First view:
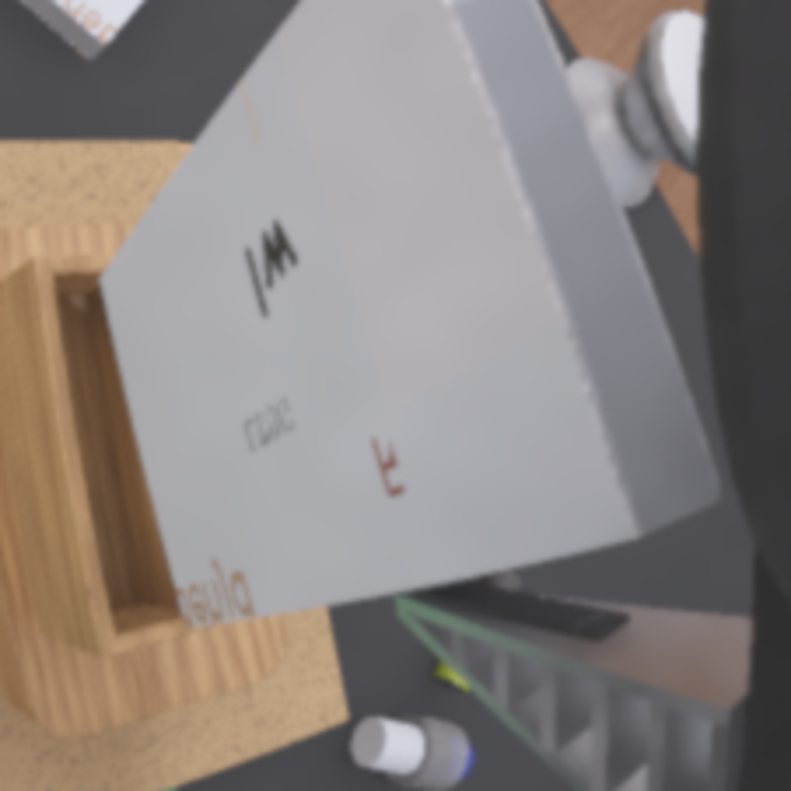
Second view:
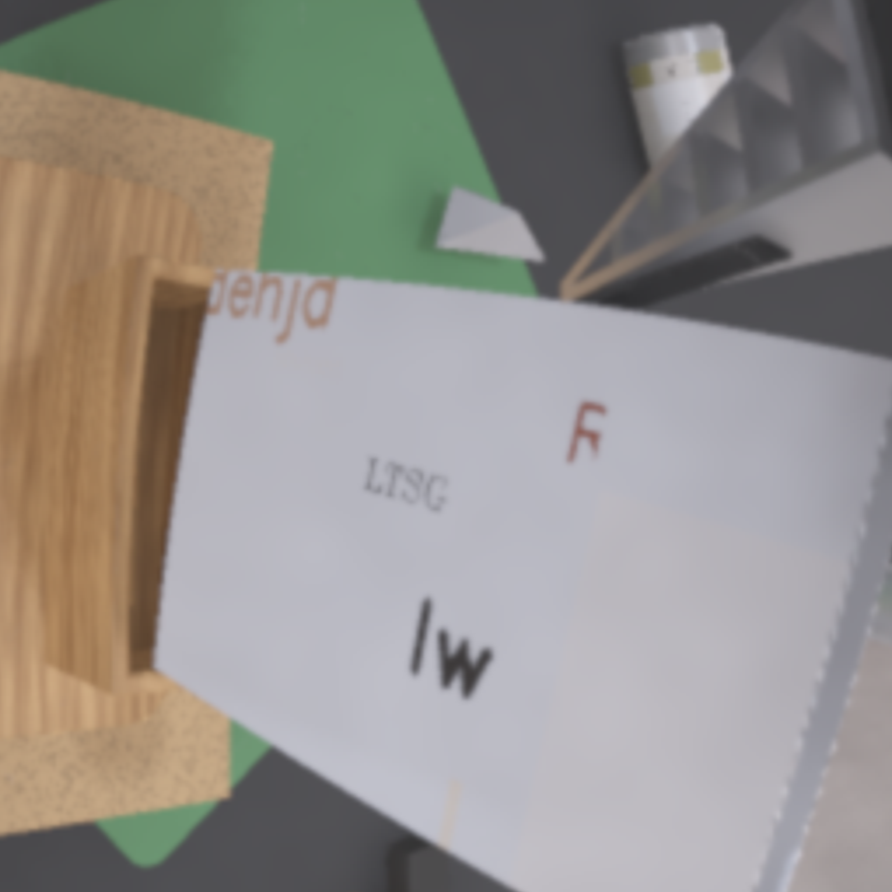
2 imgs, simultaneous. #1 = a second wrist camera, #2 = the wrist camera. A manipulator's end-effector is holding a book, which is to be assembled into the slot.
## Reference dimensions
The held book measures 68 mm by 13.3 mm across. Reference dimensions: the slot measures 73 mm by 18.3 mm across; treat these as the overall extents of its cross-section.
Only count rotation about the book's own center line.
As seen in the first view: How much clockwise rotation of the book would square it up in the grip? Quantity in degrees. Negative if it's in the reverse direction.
2

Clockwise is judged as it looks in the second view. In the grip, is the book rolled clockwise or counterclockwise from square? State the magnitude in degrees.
2 degrees counterclockwise
